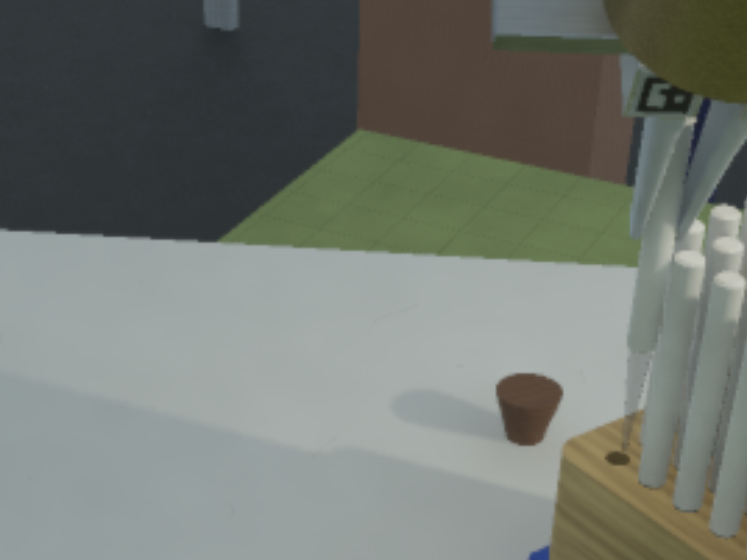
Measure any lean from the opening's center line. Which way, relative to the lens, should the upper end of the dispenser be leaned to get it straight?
Away from the lens
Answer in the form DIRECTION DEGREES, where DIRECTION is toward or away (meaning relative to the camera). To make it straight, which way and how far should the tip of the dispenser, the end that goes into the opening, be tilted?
toward 9
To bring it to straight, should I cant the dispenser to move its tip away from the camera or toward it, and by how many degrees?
Tip toward the camera, 9°
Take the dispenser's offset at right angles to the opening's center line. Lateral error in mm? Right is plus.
1.5 mm
